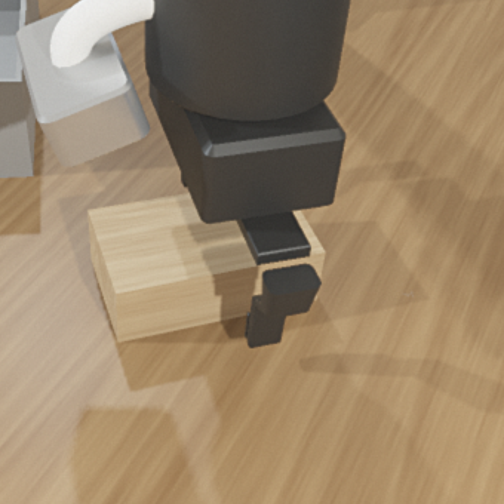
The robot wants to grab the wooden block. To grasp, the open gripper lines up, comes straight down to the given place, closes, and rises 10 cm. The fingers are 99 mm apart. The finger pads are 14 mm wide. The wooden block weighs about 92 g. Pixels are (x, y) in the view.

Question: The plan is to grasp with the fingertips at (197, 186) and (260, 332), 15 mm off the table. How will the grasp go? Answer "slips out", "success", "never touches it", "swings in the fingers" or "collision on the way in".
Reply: success
